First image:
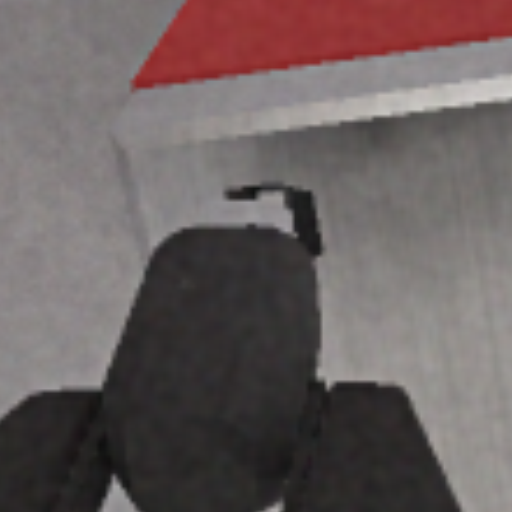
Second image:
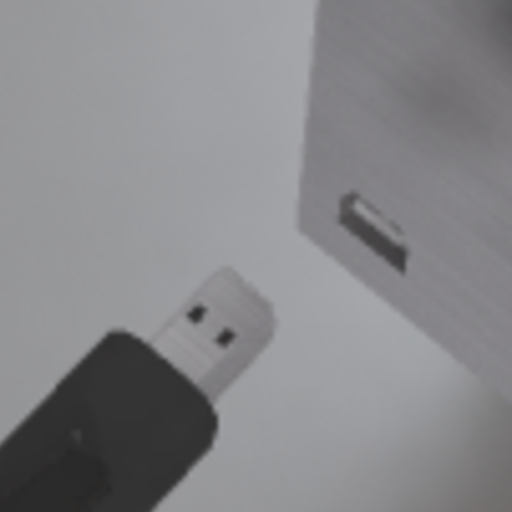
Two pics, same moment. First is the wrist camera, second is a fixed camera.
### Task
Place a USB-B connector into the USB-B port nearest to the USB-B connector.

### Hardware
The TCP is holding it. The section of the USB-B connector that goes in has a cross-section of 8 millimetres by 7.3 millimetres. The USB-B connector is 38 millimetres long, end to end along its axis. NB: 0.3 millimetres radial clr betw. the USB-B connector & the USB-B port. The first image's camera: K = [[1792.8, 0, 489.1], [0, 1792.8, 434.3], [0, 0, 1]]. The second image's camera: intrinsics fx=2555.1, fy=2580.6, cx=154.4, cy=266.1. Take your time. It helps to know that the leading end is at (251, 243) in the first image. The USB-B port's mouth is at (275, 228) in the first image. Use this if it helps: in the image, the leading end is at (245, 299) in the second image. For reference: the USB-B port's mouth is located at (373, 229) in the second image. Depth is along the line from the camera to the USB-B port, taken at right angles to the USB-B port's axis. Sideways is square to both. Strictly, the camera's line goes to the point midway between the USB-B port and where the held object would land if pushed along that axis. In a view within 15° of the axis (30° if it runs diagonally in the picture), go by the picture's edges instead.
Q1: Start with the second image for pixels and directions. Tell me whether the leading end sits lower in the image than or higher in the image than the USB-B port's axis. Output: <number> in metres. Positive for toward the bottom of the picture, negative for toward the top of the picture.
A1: -0.004
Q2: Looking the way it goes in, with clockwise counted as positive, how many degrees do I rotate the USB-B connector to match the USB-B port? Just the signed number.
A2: -7
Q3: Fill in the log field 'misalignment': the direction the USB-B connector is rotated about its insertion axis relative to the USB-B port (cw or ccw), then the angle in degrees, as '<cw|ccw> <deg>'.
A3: cw 7
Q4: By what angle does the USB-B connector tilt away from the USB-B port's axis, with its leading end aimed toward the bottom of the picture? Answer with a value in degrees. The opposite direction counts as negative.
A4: -2
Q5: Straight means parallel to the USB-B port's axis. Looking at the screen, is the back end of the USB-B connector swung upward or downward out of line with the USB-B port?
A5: downward
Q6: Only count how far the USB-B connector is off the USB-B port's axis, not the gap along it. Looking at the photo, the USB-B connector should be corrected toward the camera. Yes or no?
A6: Yes
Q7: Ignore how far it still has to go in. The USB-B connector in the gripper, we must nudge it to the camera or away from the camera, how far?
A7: To the camera, 1 mm.
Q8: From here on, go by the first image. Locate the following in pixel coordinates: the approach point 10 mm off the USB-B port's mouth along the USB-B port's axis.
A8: (263, 268)
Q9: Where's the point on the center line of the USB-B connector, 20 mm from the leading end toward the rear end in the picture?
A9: (224, 350)
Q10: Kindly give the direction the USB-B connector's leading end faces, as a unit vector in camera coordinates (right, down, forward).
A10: [-0.01, -0.49, 0.87]
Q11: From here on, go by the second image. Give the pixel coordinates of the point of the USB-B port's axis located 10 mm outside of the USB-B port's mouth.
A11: (305, 297)
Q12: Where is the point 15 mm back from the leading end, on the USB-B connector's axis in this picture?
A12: (142, 408)
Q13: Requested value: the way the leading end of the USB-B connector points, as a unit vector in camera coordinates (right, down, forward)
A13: [0.65, -0.67, 0.36]
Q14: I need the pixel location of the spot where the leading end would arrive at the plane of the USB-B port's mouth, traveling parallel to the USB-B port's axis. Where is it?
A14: (343, 203)
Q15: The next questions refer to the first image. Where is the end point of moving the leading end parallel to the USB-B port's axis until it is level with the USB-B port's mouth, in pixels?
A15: (271, 188)
